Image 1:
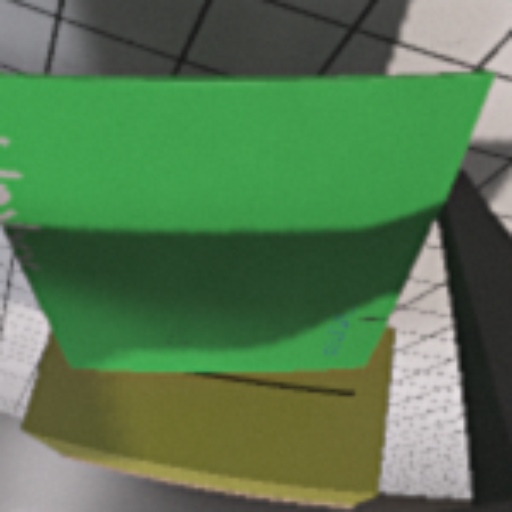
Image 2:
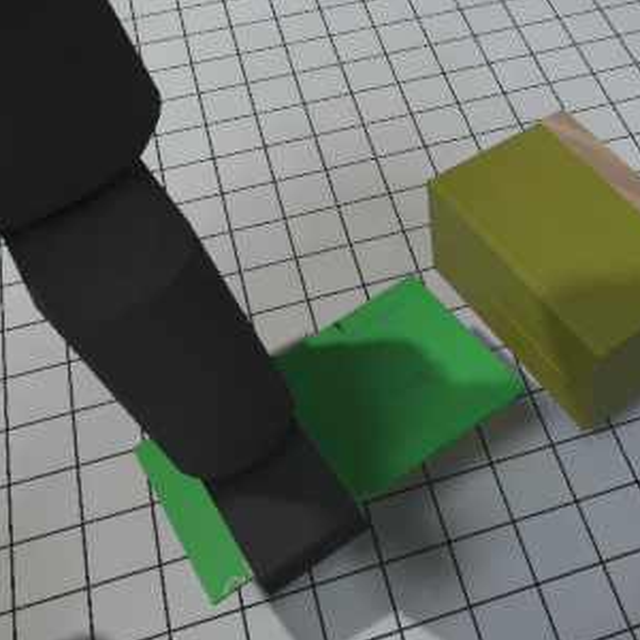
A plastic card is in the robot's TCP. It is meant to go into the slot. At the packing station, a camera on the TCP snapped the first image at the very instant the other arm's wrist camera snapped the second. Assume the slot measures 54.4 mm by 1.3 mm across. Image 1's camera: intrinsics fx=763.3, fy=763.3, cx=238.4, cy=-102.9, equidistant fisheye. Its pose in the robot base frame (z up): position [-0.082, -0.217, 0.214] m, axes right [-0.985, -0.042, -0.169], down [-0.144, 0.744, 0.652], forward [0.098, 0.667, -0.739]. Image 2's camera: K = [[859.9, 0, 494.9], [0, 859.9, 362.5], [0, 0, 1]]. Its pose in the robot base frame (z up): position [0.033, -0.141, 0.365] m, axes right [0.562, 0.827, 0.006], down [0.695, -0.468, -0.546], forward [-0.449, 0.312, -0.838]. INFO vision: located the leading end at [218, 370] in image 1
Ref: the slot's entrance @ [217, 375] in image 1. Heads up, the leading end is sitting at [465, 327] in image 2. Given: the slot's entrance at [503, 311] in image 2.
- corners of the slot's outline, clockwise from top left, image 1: [90, 347], [349, 390], [349, 396], [89, 352]
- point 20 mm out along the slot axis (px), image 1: [214, 351]
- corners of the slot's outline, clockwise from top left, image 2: [446, 249], [565, 376], [565, 379], [447, 252]
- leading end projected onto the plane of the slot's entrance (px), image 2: [501, 305]
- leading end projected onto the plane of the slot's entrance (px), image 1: [219, 383]
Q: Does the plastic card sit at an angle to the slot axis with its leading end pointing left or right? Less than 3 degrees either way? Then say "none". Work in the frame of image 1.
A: none
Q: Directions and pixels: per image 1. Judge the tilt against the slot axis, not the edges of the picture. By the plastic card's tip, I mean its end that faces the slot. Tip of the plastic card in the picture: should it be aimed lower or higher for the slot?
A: higher
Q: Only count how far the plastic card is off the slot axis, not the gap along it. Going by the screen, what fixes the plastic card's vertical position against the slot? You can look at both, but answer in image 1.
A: Bring it higher
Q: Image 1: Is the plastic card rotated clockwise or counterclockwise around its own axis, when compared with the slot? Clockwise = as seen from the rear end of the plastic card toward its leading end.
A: counterclockwise
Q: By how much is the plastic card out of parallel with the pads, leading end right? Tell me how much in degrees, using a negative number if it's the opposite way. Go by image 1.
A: 0
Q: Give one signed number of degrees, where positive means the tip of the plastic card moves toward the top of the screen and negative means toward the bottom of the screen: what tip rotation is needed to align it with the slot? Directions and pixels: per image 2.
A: -2
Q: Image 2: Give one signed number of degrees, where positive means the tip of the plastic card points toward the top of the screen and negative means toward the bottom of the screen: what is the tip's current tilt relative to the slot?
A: 2
